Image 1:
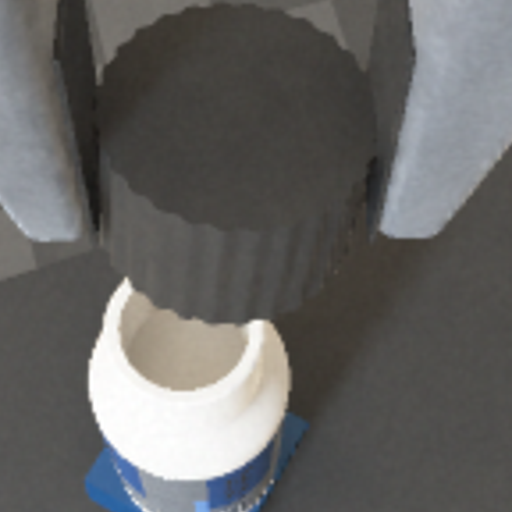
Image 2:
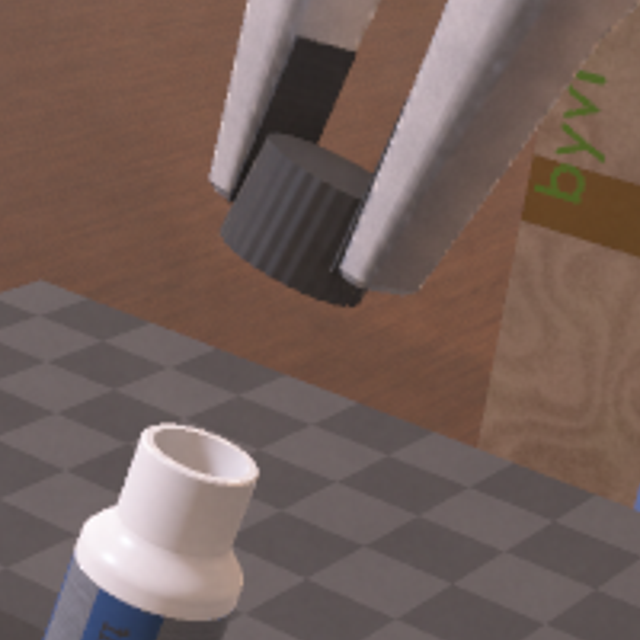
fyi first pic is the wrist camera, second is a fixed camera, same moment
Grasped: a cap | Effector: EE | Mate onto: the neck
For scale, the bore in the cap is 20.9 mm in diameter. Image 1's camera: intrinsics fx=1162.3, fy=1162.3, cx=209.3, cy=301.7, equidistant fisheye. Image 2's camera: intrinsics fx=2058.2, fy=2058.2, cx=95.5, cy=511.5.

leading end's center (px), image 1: (225, 212)
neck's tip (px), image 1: (184, 327)
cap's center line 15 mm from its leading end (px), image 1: (237, 117)
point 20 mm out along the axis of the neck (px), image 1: (177, 264)
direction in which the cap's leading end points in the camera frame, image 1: [-0.06, 0.47, 0.88]
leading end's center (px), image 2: (290, 266)
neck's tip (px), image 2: (201, 452)
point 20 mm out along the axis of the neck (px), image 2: (242, 343)
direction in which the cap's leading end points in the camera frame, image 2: [-0.43, 0.82, 0.38]
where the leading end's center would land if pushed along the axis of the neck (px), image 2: (214, 468)
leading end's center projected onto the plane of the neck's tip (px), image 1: (225, 338)
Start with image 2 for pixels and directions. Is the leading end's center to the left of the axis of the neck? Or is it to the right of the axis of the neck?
right
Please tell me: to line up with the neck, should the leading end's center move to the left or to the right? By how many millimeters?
left, 2.8 mm
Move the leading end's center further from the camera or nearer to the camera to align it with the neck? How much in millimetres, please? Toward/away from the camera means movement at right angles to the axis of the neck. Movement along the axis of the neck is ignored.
further, 4.5 mm
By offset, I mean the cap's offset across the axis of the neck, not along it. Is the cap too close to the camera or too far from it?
Too close
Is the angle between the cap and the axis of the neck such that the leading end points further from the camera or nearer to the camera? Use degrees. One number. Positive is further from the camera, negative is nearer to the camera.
-2
